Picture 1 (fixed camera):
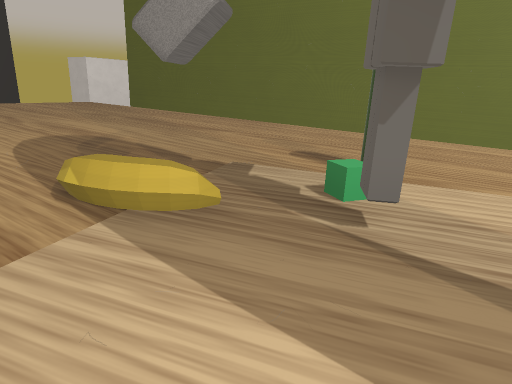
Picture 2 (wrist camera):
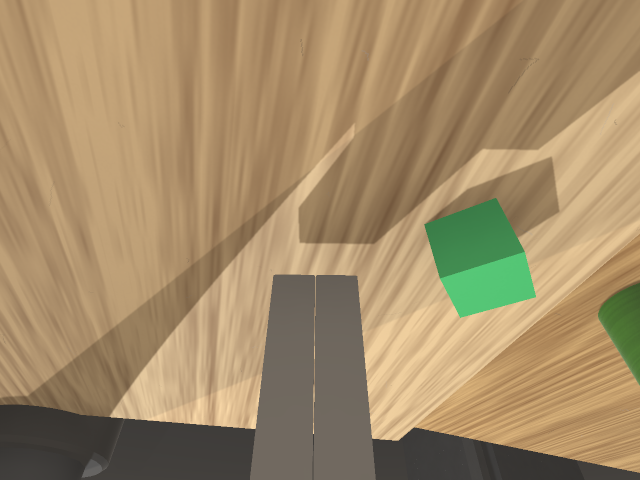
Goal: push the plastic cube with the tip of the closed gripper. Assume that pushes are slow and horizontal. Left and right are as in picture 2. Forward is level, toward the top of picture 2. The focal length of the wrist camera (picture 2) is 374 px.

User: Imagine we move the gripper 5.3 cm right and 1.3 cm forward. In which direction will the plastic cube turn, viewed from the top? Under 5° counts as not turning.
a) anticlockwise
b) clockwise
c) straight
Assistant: b

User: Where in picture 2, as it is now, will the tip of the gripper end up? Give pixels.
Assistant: [492, 260]

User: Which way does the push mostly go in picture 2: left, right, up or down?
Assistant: right
